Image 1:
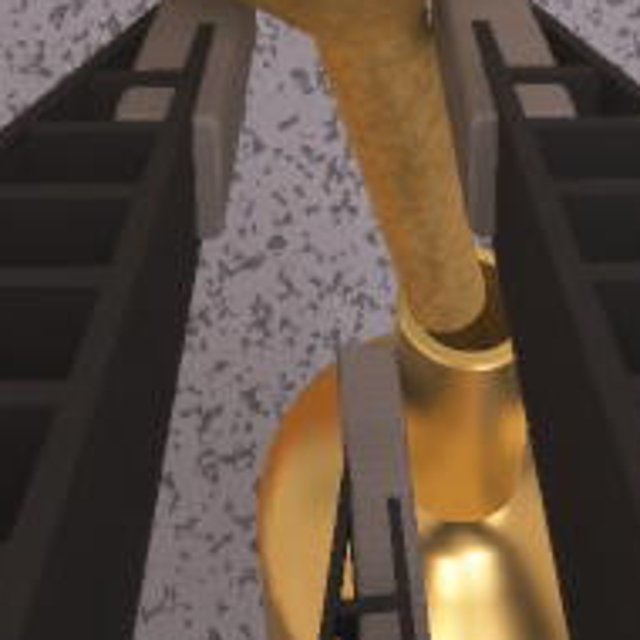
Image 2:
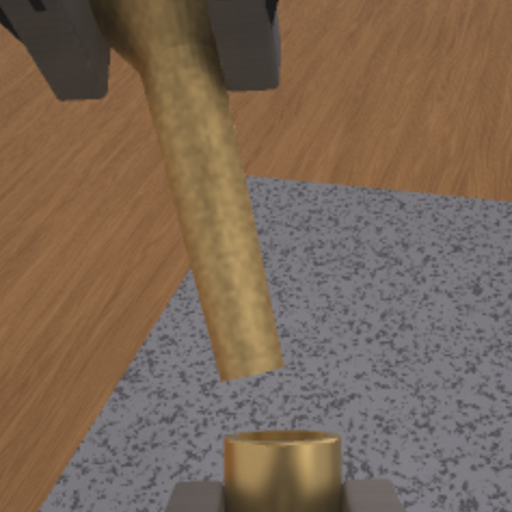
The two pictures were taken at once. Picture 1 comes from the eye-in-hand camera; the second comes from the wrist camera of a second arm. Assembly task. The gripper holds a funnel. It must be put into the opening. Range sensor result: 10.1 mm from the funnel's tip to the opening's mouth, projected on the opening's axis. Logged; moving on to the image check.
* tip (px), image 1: (445, 295)
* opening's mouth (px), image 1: (467, 302)
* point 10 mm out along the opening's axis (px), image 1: (470, 251)
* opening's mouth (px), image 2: (282, 435)
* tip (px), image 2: (252, 374)
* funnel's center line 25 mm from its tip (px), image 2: (214, 213)
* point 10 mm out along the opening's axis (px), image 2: (281, 373)
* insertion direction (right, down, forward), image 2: [0.02, 1.00, 0.02]
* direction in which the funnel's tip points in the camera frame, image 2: [0.23, 0.97, 0.03]
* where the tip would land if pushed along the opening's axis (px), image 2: (253, 440)
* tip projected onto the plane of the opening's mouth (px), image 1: (442, 347)
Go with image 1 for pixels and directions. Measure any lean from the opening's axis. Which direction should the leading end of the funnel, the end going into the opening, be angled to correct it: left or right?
left
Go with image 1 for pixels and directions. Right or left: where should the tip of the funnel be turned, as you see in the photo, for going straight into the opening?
left
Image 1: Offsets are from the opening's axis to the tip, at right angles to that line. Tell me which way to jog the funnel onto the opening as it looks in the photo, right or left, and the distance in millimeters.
Right, 2.8 millimeters
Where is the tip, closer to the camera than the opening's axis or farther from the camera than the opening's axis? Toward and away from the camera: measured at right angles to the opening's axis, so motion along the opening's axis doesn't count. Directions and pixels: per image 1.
closer
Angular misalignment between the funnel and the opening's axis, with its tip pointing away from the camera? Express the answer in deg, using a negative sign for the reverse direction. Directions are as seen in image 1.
+3.4
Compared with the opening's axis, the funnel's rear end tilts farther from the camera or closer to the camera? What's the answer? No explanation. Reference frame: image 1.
closer
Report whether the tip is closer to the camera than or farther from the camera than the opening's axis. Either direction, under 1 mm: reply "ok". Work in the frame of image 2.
closer
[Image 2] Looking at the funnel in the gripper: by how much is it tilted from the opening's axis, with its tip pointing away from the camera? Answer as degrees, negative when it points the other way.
+0.4
